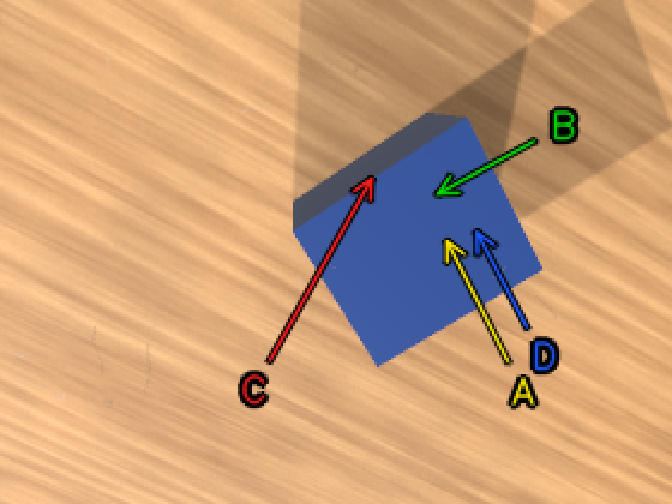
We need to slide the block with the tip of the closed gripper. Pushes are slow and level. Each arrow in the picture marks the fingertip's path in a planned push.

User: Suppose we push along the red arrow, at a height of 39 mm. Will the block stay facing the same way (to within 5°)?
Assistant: No
